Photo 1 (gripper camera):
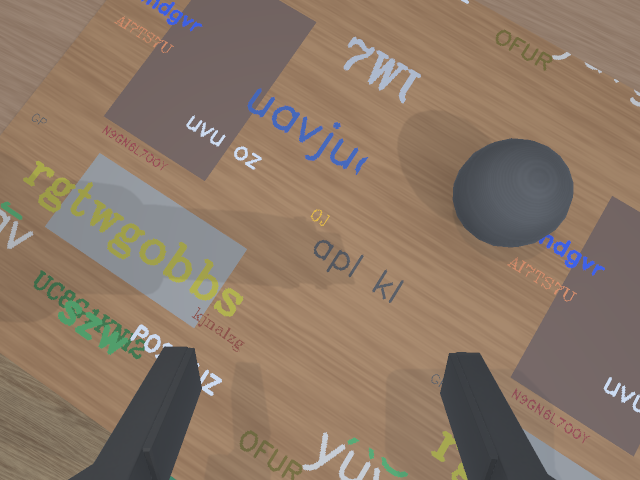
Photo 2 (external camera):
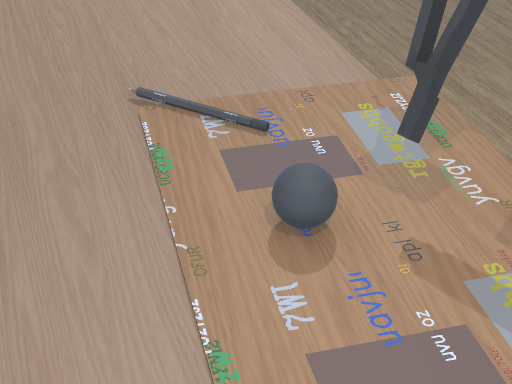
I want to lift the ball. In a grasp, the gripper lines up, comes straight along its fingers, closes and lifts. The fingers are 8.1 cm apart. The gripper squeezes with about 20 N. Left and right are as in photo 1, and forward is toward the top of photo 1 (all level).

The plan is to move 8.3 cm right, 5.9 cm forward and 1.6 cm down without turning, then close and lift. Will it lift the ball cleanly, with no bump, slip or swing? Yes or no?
No
